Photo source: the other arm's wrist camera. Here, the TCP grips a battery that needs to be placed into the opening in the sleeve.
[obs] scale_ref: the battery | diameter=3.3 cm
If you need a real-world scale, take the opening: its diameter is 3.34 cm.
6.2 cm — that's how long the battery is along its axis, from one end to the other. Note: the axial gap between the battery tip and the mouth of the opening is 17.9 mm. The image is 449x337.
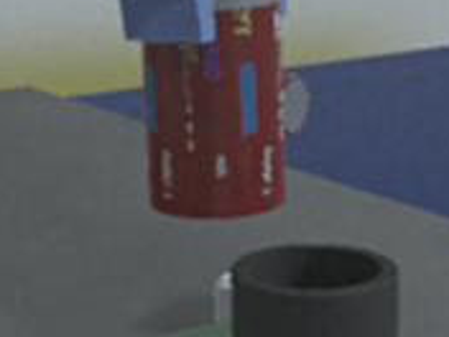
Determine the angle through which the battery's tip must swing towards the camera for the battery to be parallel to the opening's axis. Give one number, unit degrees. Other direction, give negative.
0
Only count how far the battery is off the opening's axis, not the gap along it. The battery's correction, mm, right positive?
23 mm
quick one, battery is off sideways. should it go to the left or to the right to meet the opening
to the right
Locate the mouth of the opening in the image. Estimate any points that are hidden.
(313, 267)
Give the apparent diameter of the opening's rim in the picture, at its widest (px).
137 px
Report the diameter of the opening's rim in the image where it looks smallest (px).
43 px
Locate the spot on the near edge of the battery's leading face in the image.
(214, 220)
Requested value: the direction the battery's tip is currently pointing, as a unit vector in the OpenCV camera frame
[0.06, 0.97, 0.24]
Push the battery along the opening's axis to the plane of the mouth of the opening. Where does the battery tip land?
(219, 271)
